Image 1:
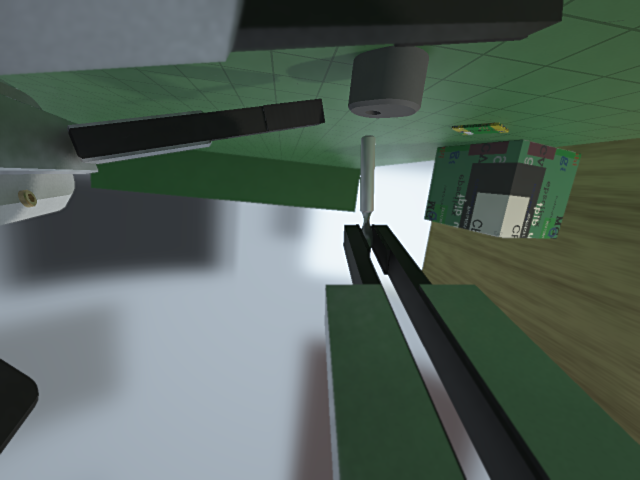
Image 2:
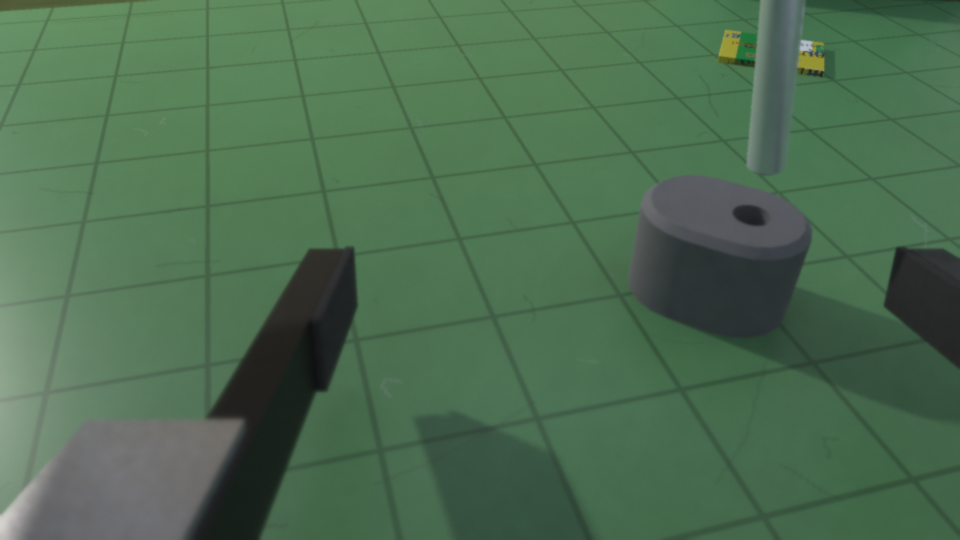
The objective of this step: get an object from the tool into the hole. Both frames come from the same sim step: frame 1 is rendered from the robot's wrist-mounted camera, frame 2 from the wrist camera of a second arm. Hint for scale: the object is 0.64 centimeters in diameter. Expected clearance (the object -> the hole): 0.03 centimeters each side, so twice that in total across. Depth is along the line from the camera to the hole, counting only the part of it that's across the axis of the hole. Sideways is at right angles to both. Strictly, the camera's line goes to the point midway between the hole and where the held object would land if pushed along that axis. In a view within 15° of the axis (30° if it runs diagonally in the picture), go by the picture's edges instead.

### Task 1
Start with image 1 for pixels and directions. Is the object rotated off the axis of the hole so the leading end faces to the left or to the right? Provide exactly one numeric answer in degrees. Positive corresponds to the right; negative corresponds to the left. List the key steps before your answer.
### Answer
Leading end at [368, 136]
30 mm back along its center line: [366, 203]
If it were straight, that would be at [358, 203]
The difference has a component of 7.9 px to the right
At about 2.17 px/mm, that's 7.9 / 2.17 = 3.6 mm
Its back end leans asin(3.6 / 30) = 7° that way, so its leading end points to the left
So: -7

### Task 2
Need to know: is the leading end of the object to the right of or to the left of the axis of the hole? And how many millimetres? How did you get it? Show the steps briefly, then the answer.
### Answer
Leading end at [368, 136], hole at [372, 112]
Gap along the axis ≈ 10.4 mm
Pushed straight in, it lands at [371, 112]
Its miss has a component of 1.5 px to the left
Scale that way ≈ 2.28 px/mm
Offset = 1.5 / 2.28 = 0.7 mm
So: left, 0.7 mm

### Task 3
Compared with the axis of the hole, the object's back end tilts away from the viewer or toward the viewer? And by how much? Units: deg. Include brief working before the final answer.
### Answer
If it were straight, the object would be seen about 81° from end-on
It's seen about 75° from end-on
Its back end leans 81 - 75 = 6° toward the viewer, so its leading end points away from the viewer
So: toward, 6 degrees
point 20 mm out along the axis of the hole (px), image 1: [366, 159]
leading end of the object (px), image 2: [765, 168]
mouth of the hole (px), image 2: [751, 215]
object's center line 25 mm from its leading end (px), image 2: [780, 25]
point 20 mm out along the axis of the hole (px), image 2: [780, 115]
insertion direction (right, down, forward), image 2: [-0.02, 0.78, 0.63]
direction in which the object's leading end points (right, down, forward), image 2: [0.13, 0.81, 0.58]
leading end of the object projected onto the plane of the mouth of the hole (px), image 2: [751, 218]

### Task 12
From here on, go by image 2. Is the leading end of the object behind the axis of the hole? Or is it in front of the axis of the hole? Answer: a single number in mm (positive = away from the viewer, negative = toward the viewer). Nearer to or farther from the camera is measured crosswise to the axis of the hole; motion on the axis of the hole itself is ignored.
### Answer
-1.0
